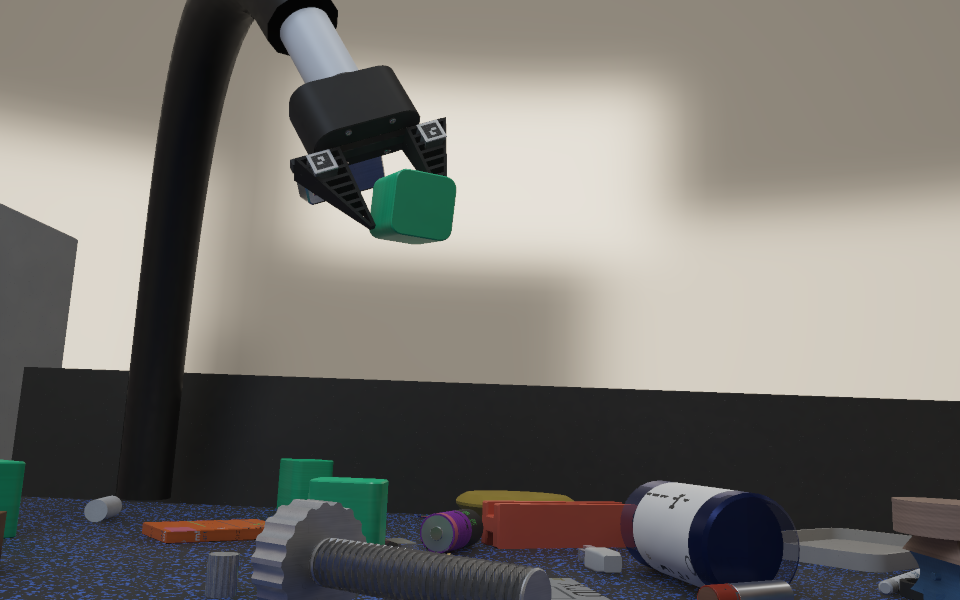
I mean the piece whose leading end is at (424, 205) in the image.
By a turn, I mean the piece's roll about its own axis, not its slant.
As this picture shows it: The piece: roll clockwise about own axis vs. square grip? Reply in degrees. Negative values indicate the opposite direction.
26.4
